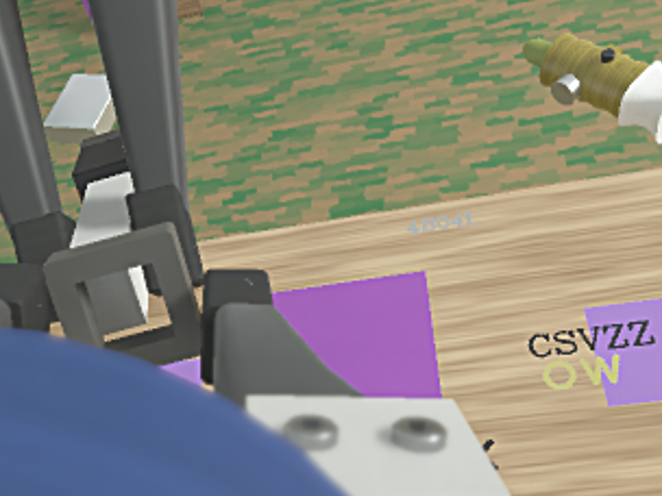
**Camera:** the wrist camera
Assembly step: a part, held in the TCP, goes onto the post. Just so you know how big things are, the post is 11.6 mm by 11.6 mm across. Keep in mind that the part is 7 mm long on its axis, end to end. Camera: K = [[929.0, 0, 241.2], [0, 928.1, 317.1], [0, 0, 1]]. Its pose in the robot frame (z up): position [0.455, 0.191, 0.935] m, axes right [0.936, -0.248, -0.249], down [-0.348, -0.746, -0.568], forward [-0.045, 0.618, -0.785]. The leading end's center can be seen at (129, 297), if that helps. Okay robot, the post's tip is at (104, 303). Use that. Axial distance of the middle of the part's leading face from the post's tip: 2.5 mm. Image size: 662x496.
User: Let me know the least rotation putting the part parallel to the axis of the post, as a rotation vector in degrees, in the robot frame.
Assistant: [6, 0, 1]
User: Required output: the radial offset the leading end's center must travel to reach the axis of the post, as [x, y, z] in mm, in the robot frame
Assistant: [-5.0, 0.0, -0.3]
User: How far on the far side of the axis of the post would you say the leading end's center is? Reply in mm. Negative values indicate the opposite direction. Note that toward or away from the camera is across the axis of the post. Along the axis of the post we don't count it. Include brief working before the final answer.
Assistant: Leading end at (129, 297), post at (104, 303)
Gap along the axis ≈ 2.5 mm
Pushed straight on, it lands at (130, 291)
Its miss has a component of 14.6 px nearer to the camera
Scale that way ≈ 5.4 px/mm
Offset = 14.6 / 5.4 = 2.7 mm
Answer: -2.7
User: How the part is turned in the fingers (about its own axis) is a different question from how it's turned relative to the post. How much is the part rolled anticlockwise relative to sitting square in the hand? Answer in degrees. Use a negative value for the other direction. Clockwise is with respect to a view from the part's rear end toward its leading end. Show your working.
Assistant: Across its leading end, its midline runs from (68, 313) to (191, 280)
Square in the fingers, that would run from (65, 295) to (193, 298)
So it's rolled about 17° anticlockwise
Answer: 17
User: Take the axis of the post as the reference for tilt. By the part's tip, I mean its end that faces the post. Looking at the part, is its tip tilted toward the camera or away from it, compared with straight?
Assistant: away
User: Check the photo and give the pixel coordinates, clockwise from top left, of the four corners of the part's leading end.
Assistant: (48, 254), (173, 220), (208, 338), (88, 370)
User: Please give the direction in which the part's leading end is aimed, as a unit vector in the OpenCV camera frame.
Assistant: [-0.02, -0.31, 0.95]
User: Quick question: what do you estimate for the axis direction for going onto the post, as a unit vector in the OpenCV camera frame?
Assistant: [-0.08, -0.40, 0.92]
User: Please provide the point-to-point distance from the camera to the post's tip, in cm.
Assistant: 16.1 cm
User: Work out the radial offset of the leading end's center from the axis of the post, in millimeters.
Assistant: 5.0 mm
